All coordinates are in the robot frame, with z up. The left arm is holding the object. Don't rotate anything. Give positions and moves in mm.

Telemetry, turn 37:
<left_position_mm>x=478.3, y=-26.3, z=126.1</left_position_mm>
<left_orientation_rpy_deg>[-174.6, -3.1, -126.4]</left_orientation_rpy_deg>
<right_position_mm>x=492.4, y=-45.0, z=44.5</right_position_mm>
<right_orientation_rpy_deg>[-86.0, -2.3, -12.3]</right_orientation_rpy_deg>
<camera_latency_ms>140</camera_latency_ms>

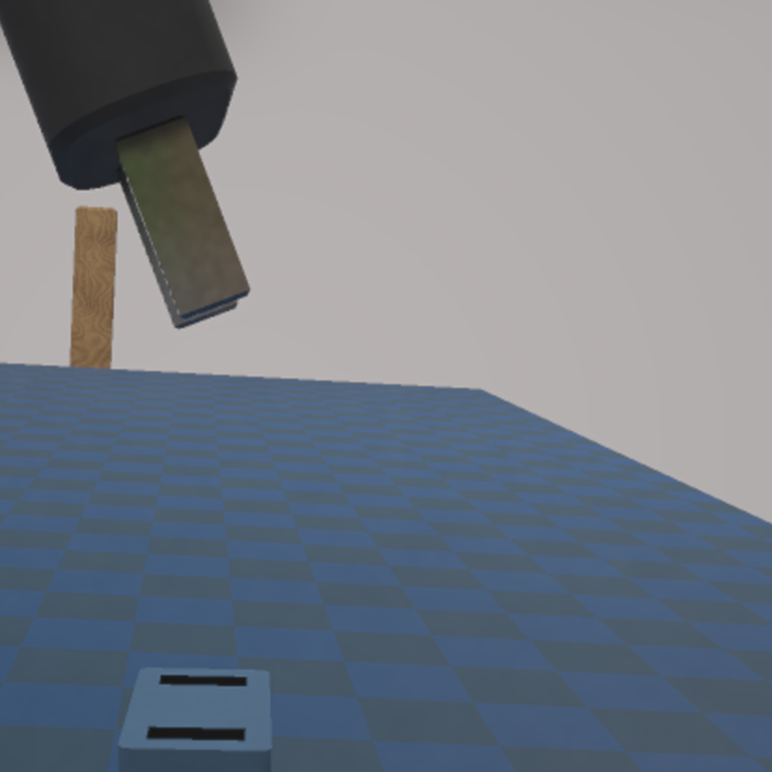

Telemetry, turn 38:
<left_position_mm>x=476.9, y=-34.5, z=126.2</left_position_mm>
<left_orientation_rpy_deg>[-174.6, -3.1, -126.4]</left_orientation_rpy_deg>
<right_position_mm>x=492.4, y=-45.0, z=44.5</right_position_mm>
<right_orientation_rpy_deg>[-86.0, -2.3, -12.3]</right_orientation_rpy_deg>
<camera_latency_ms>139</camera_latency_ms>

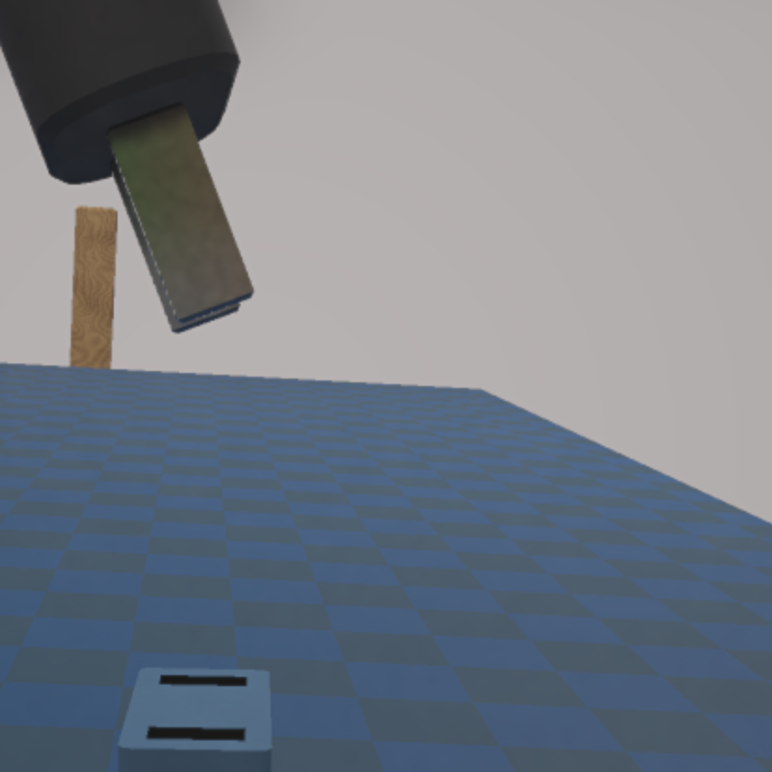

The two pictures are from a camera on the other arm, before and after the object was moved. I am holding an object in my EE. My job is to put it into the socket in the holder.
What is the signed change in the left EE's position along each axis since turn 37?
x=-1.4, y=-8.2, z=0.1
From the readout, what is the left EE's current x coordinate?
476.9 mm
